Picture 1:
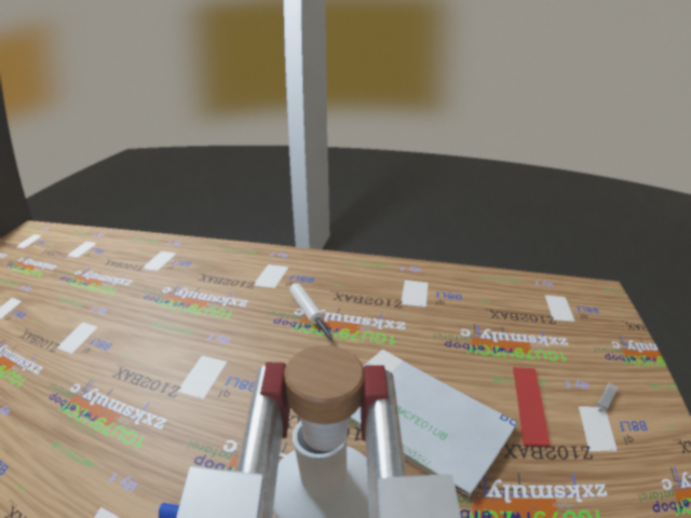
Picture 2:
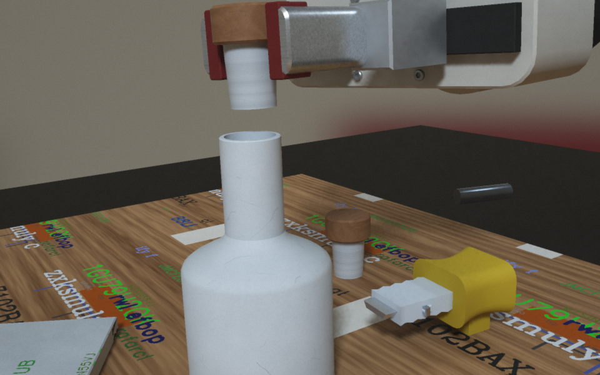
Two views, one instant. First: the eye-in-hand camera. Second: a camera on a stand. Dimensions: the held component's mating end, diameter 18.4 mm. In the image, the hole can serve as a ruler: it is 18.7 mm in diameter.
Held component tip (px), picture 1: (325, 433)
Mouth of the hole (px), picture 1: (319, 435)
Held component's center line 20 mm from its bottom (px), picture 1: (324, 400)
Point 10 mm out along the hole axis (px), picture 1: (318, 421)
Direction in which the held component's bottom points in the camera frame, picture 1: [-0.03, 0.87, 0.50]
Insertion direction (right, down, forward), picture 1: [0.00, 0.87, 0.50]
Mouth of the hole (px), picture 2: (249, 135)
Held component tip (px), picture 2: (254, 107)
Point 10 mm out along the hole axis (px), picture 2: (248, 107)
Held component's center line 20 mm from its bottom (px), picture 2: (249, 50)
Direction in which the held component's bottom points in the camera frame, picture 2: [0.06, 0.97, 0.22]
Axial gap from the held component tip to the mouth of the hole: 9.5 mm
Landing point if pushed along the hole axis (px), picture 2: (255, 132)
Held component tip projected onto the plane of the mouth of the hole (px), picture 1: (326, 446)
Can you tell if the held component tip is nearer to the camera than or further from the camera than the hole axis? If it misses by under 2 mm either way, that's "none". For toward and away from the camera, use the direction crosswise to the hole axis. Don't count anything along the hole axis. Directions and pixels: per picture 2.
Further
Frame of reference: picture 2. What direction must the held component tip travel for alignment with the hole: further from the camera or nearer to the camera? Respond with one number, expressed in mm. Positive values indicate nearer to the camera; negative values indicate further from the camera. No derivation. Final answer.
+5.6
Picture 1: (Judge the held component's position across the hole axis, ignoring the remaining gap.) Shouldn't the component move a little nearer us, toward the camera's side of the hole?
No
